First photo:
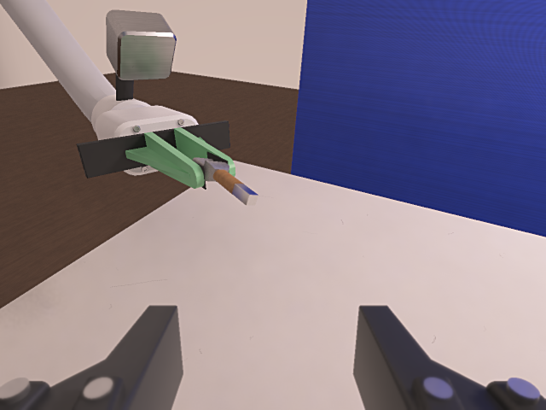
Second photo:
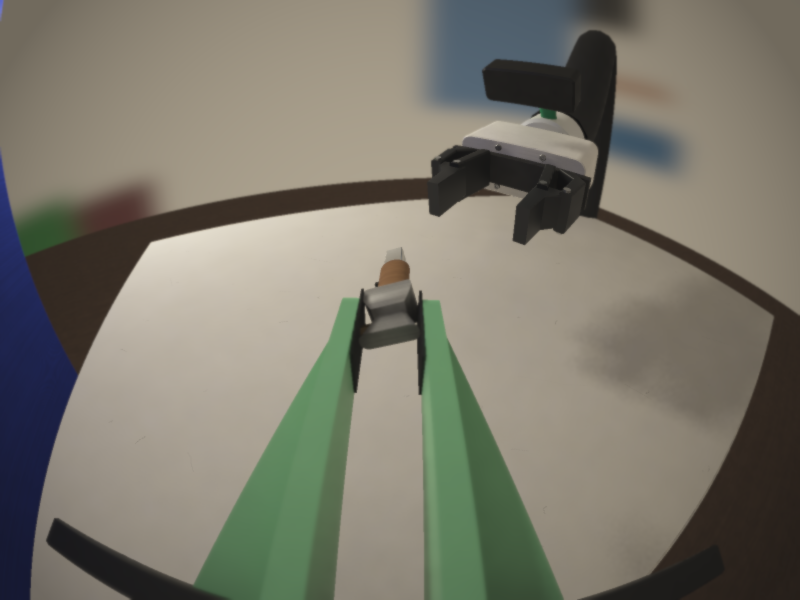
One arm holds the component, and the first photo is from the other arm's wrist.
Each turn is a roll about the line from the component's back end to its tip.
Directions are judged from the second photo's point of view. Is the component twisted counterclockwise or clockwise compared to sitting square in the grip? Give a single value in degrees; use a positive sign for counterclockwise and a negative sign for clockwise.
17.3

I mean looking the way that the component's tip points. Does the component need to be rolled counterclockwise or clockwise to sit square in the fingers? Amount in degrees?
17.3 degrees clockwise

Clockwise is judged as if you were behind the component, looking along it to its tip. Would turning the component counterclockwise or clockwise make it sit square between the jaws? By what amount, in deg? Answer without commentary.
17.3 degrees clockwise
